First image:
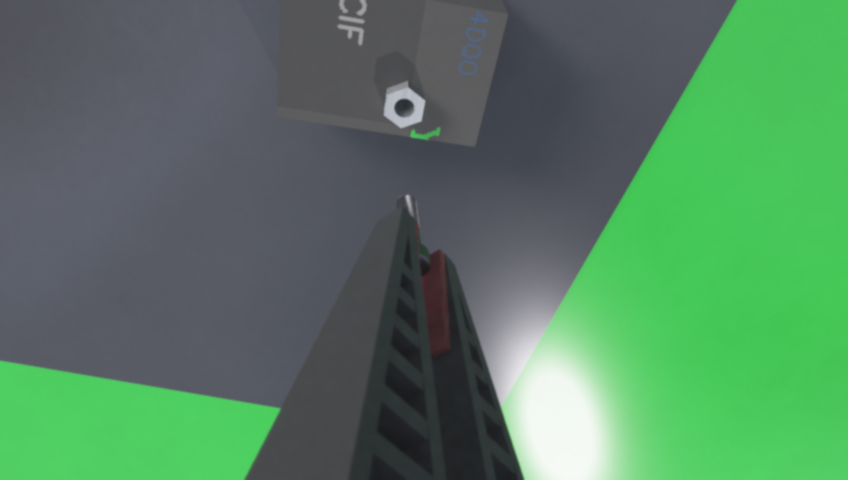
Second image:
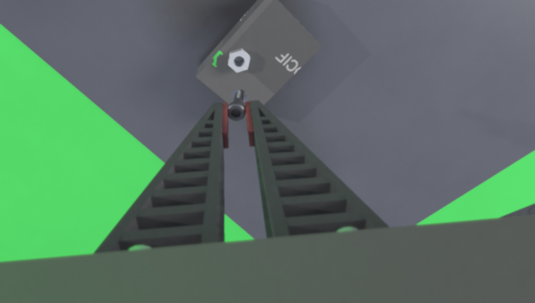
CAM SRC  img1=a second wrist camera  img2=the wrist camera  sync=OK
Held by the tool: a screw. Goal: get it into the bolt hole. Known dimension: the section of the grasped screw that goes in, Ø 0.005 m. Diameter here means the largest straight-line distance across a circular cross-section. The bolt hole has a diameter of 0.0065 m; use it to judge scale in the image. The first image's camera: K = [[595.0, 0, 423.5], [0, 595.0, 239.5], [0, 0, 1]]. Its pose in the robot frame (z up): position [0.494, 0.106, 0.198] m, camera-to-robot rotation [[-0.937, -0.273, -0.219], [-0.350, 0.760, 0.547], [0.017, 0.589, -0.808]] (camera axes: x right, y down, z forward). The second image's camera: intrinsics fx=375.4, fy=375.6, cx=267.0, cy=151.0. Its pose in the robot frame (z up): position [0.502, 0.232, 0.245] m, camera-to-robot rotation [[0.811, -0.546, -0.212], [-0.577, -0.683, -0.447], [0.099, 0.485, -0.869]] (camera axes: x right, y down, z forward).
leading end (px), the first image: (406, 202)
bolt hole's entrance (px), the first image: (404, 108)
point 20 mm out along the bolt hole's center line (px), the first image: (403, 136)
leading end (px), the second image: (240, 94)
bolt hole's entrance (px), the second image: (239, 61)
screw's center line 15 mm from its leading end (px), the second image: (237, 106)
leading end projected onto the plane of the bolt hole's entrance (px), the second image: (237, 62)
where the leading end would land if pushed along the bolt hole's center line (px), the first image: (407, 110)
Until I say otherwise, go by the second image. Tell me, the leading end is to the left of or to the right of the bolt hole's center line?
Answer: left
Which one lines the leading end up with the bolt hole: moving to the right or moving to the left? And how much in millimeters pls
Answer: 1 mm right
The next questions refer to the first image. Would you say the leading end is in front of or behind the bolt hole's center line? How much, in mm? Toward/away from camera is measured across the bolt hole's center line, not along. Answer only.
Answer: 1 mm behind
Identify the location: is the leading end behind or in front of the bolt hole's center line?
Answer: behind
